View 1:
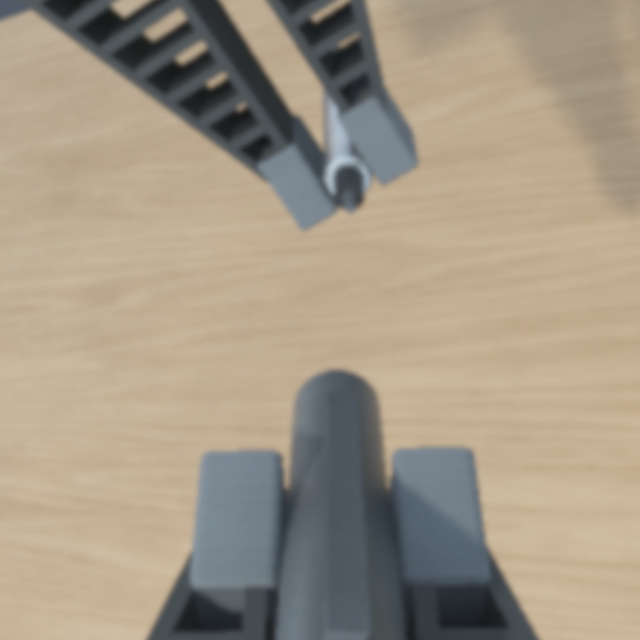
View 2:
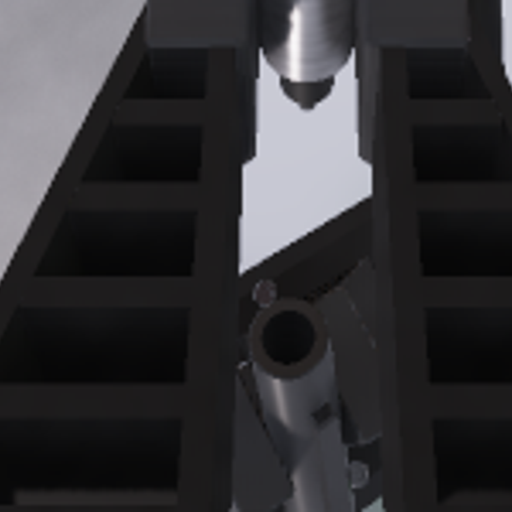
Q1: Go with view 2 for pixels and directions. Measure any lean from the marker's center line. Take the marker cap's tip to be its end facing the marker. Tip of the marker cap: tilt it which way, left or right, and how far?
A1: 5° to the right
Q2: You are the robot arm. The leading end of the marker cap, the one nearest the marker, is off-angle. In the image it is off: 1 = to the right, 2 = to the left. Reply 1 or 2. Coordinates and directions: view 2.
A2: 2
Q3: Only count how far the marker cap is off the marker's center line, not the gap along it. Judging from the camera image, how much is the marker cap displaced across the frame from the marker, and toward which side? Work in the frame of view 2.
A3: 2.6 mm toward the left
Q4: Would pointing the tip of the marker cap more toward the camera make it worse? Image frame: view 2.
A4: No
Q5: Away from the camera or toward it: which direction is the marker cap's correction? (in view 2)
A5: Away from the camera.
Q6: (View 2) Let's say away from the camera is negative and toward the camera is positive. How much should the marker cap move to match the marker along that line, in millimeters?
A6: -3.4 mm
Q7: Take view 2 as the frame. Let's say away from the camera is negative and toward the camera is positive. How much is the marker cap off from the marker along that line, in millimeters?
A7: +3.4 mm
